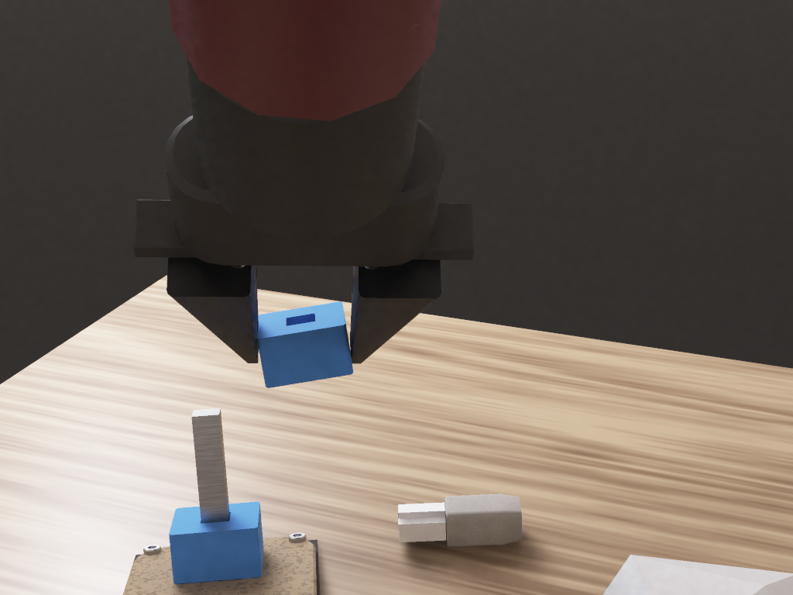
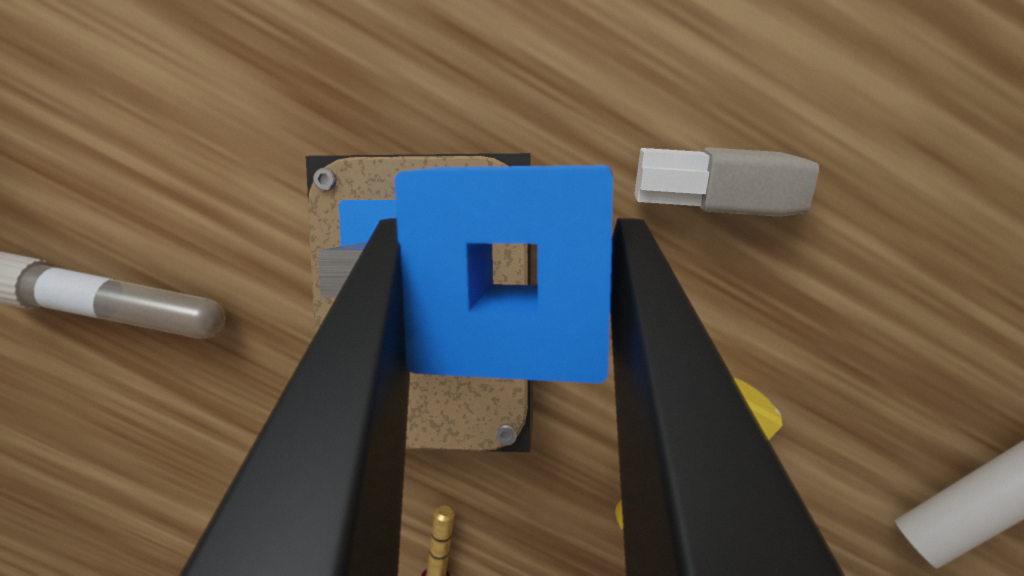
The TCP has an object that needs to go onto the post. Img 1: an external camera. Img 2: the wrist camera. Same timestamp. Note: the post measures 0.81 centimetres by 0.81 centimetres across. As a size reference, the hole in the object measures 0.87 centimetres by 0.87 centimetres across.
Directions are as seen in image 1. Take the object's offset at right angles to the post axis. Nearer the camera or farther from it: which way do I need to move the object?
Nearer the camera.

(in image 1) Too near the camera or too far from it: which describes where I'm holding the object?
Too far from it.

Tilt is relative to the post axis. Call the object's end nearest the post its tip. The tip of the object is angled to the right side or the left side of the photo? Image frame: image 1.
It is angled to the right side.

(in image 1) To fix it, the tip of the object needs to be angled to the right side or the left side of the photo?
It needs to be angled to the left side.

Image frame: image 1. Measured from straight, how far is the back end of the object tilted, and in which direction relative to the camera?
5°, toward the camera

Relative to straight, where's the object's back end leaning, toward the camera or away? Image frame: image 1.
It's leaning toward the camera.

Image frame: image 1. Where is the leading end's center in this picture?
(309, 368)

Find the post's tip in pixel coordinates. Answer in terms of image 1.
(206, 412)

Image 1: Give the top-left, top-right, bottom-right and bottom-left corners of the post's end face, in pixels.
(193, 410), (220, 408), (219, 414), (191, 416)

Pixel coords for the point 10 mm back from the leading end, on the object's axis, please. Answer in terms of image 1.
(303, 336)

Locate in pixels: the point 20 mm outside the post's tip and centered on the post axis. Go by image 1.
(200, 346)

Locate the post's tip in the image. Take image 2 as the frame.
(342, 274)

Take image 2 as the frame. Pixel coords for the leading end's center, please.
(521, 256)

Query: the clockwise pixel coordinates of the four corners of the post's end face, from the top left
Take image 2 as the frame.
(318, 250), (364, 250), (366, 297), (320, 297)

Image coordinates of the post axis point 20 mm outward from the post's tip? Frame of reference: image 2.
(286, 291)

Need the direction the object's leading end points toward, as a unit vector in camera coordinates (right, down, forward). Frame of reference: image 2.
[0.17, -0.24, 0.96]

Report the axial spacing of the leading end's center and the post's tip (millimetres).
10.1

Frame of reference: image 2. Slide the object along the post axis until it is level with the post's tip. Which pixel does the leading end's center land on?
(525, 250)

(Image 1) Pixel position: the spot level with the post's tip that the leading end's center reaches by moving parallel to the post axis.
(311, 400)

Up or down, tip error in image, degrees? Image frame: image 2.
Up 6°

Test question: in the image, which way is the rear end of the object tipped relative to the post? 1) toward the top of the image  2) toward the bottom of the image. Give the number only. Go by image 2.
2
